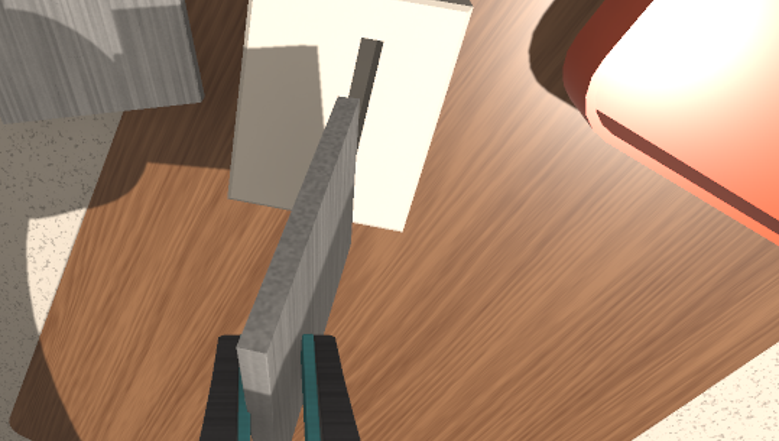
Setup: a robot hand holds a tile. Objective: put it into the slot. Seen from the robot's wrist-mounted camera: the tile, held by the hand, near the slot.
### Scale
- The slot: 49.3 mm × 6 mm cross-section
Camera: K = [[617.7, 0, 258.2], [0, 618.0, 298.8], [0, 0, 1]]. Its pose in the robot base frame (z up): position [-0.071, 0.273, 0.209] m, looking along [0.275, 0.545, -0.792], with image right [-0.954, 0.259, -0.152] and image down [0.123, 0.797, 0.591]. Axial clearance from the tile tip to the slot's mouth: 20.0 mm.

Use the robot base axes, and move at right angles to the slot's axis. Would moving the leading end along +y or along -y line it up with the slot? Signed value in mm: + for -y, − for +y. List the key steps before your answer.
Move right ≈ 0.7 mm, along [-0.97, 0.26, 0.00]
Move to the far side ≈ -6.1 mm, along [0.26, 0.97, 0.00]
y: 0.7 × 0.26 + -6.1 × 0.97 = -5.7 mm
Final answer: 5.7
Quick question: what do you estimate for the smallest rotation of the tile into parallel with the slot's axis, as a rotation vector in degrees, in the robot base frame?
[11, -12, 0]
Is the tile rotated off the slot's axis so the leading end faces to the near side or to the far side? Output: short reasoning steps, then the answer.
Leading end at [345, 177]
50 mm back along its center line: [296, 319]
If it were straight, that would be at [335, 284]
The difference has a component of 44.8 px to the far side
At about 3.77 px/mm, that's 44.8 / 3.77 = 11.9 mm
Its back end leans asin(11.9 / 50) = 14° that way, so its leading end points to the near side
Final answer: Near side
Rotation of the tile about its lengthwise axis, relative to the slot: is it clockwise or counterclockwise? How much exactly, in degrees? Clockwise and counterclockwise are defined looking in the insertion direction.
8 degrees counterclockwise
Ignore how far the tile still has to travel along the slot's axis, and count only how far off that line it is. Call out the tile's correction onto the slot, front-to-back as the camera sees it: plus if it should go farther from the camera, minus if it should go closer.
-6.1 mm
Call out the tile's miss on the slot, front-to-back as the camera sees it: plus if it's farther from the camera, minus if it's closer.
+6.1 mm
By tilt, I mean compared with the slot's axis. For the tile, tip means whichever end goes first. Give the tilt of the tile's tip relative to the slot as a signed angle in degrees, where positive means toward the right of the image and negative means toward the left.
+9°
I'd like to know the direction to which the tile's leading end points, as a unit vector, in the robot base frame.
[-0.21, -0.19, -0.96]
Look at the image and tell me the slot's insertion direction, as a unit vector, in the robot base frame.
[0.00, 0.00, -1.00]
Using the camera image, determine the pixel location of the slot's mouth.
[352, 128]
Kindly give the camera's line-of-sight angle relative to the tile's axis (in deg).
40
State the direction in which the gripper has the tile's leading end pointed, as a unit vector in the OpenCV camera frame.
[0.30, -0.74, 0.60]
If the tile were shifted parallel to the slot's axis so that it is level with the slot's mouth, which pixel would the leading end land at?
[348, 148]
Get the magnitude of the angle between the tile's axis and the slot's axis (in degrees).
16
